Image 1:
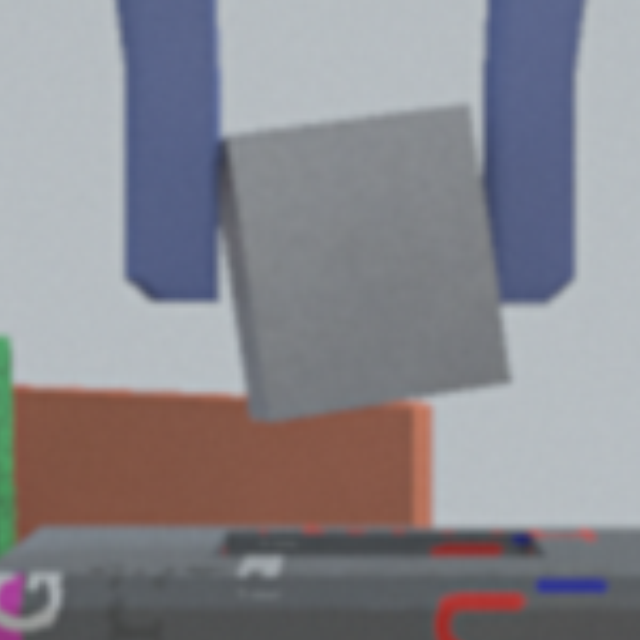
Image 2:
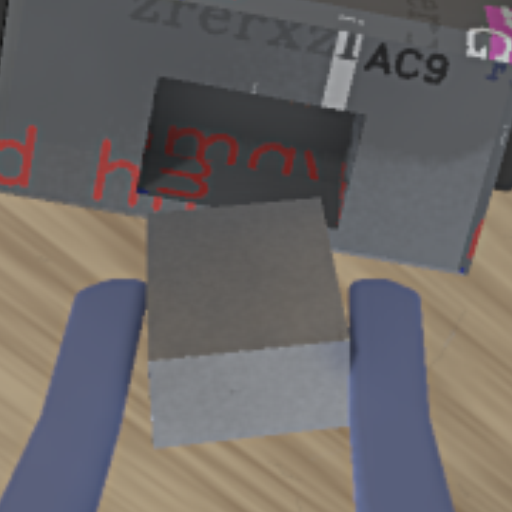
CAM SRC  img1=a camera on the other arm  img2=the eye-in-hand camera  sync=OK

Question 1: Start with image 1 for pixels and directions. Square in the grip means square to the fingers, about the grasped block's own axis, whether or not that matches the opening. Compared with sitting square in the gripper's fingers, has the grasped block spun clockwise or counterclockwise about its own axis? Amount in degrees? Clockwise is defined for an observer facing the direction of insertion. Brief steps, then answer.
Across its leading end, its midline runs from [259, 420] to [494, 382]
Square in the fingers, that would run from [259, 420] to [494, 382]
So it's rolled about 0°
Answer: 0 degrees

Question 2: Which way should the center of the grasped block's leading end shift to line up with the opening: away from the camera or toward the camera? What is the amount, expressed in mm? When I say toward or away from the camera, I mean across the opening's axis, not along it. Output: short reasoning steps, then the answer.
Image 1: leading end at [378, 401], opening at [378, 543]
Image 2: leading end at [235, 244], opening at [249, 154]
Let g be the gap along the axis, d the offset away from image 1's camera, and s the offset to the right in image 1
s ≈ 0.0 mm
In image 1 it looks 11.2 mm out along the axis: 0.99 g + 0.12 d = 11.2
In image 2 it looks 9.9 mm out along the axis: 0.55 g + 0.83 d - 0.07 s = 9.9
Solving: g = 10.7 mm, d = 4.8 mm
Answer: Toward, 4.8 mm

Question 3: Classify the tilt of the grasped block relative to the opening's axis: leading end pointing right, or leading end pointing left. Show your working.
Leading end at [378, 401]
20 mm back along its center line: [340, 151]
If it were straight, that would be at [378, 148]
The difference has a component of 37.6 px left
At about 12.67 px/mm, that's 37.6 / 12.67 = 3.0 mm
Its tail end leans asin(3.0 / 20) = 9° that way, so its leading end points right
Answer: Right

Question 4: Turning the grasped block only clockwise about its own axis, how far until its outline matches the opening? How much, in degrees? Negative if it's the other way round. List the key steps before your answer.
Across its leading end, its midline runs from [259, 420] to [494, 382]
Matched to the opening, that would run from [258, 419] to [498, 383]
So it's rolled about 12° counterclockwise
Answer: +12

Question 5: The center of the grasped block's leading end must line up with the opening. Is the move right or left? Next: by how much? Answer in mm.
0.0 mm

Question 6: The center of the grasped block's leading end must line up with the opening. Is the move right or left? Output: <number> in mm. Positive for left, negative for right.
0.0

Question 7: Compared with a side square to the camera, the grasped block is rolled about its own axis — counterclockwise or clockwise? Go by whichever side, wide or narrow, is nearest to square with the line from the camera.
Counterclockwise
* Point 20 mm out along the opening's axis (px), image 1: [378, 284]
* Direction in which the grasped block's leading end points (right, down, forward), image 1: [0.15, 0.99, 0.08]
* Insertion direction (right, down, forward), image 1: [0.00, 1.00, 0.09]
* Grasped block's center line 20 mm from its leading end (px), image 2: [249, 378]
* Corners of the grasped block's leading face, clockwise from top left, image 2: [146, 213], [320, 197], [320, 275], [151, 292]
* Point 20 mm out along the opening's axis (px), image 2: [236, 262]
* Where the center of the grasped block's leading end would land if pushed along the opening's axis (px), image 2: [242, 188]
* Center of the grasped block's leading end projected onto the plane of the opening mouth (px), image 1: [378, 535]

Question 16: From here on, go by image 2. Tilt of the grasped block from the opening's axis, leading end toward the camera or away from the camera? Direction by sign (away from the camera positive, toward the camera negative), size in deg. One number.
-1
